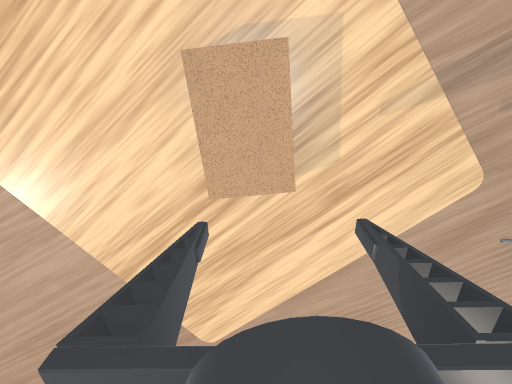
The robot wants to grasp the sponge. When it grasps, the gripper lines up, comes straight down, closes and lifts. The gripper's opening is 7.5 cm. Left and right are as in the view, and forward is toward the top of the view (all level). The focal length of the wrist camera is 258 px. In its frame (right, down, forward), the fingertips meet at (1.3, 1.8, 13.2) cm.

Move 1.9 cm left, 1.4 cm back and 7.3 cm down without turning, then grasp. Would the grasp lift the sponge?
No.

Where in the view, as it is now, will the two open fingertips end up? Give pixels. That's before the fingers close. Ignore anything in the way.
(202, 195) and (296, 193)

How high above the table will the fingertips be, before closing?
1.2 cm
